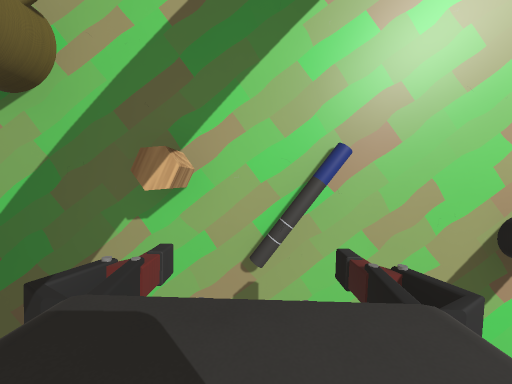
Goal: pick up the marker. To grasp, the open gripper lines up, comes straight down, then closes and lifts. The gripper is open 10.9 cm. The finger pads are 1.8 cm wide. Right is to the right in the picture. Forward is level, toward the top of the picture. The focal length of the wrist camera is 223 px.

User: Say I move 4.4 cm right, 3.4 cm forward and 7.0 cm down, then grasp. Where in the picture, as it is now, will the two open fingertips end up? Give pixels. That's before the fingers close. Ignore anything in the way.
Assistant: (244, 199) and (355, 203)

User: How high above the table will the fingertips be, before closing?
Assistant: 0.6 cm

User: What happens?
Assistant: It's held firmly, and lifts cleanly.

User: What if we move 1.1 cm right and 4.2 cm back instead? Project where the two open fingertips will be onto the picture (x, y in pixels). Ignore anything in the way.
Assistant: (190, 319) and (350, 324)

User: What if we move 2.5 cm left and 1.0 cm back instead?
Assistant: (137, 274) and (298, 278)
